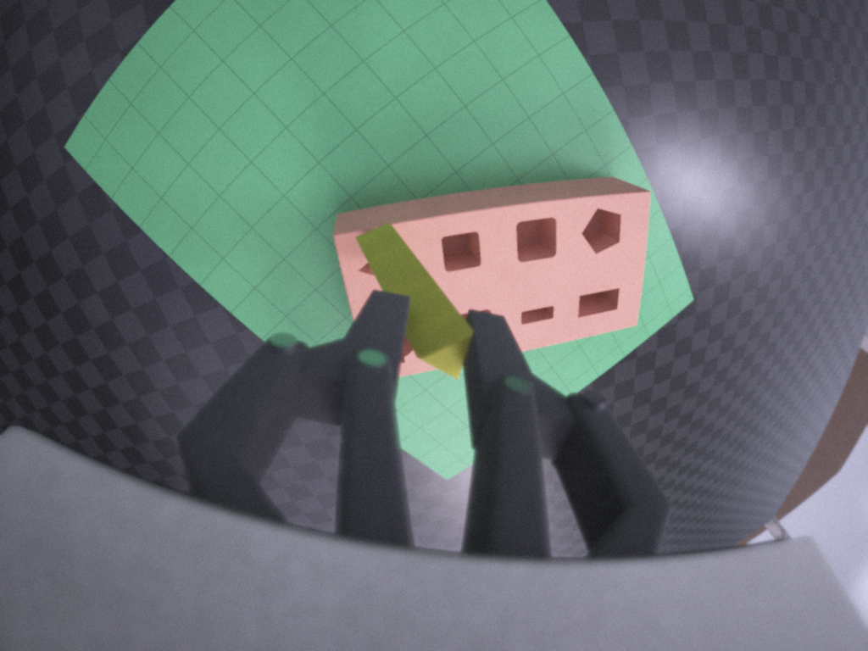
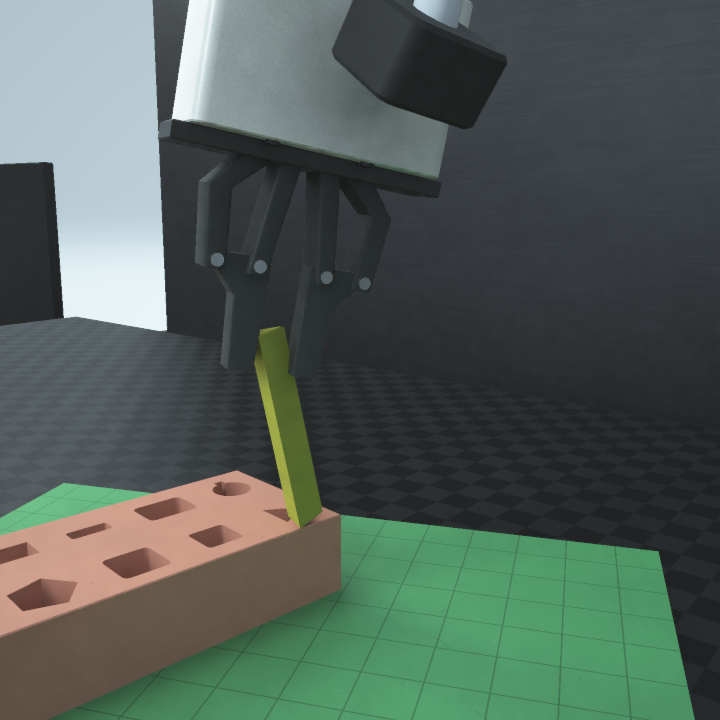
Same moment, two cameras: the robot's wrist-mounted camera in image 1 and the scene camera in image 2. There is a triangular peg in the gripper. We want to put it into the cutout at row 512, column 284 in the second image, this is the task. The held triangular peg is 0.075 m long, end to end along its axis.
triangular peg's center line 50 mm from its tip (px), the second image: (277, 396)

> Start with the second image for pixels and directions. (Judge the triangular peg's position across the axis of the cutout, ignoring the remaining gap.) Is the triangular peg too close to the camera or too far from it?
Too close

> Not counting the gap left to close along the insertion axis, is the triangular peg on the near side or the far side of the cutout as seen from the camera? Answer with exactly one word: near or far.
near
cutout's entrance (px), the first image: (381, 266)

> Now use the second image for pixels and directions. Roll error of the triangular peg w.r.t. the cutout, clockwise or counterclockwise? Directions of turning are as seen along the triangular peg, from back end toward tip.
clockwise

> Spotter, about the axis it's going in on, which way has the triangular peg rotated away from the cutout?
Clockwise
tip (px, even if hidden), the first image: (375, 238)
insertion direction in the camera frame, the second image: [-0.01, 0.98, 0.20]

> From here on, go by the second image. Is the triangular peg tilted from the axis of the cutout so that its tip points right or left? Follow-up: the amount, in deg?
right, 11°
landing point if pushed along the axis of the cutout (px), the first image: (375, 237)

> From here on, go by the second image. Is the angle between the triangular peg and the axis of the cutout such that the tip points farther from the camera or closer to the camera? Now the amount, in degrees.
farther, 2°
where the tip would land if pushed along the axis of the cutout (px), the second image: (303, 521)
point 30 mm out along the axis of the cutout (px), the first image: (386, 300)
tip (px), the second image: (303, 519)
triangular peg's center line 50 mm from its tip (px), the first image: (416, 303)
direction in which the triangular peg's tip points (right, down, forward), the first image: [-0.34, -0.53, 0.78]
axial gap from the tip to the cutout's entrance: 1 mm

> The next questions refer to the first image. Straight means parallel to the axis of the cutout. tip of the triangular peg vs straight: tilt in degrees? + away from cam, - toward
-5°

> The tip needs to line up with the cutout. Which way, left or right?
right

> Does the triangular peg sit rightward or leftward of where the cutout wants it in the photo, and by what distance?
Leftward, 1 mm
